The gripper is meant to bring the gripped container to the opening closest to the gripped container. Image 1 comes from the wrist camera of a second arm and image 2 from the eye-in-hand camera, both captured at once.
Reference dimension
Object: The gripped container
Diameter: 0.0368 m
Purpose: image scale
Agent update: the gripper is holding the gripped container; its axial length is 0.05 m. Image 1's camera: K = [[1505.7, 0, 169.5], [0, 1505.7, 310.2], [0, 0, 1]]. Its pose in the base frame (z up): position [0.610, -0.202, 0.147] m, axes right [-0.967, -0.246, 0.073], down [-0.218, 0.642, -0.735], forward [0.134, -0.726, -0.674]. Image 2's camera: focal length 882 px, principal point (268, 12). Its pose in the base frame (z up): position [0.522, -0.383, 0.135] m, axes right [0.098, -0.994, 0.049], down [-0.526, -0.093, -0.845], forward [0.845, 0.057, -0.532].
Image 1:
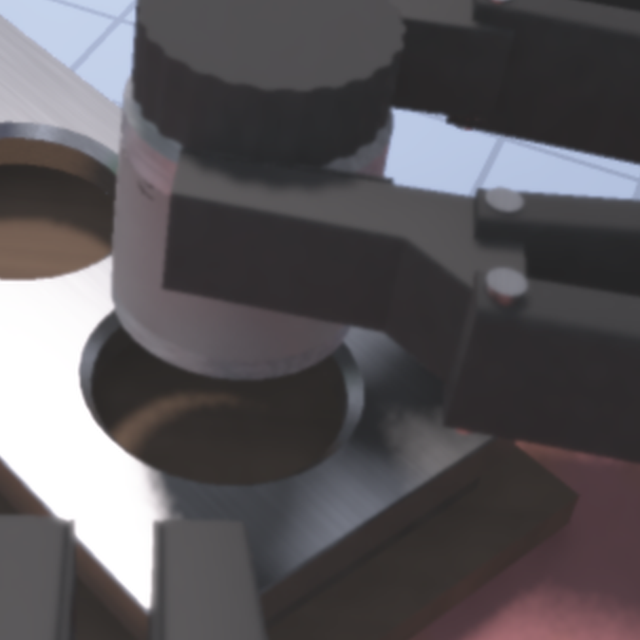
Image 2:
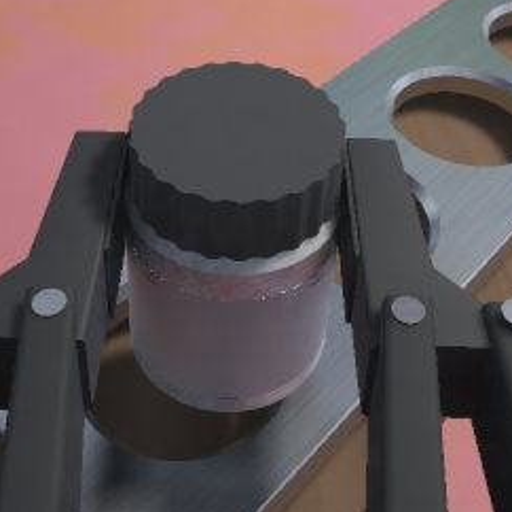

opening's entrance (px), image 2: (183, 354)
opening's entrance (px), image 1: (220, 376)
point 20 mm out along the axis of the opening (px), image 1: (234, 277)
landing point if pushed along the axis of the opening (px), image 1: (226, 338)
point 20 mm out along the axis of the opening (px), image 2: (182, 284)
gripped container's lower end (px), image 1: (231, 303)
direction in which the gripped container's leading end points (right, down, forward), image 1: [-0.07, 0.74, 0.67]
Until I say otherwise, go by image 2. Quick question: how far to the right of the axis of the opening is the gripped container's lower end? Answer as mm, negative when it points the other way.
8.5
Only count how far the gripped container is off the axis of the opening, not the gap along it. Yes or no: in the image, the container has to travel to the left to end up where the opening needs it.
Yes
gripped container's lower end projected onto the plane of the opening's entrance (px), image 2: (227, 354)
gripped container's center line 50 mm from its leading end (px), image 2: (238, 125)
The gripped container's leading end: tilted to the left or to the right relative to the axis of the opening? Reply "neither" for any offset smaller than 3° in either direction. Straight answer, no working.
neither
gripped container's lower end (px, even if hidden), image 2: (227, 329)
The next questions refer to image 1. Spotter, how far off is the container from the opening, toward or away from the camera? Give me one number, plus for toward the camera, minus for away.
-8.5 mm
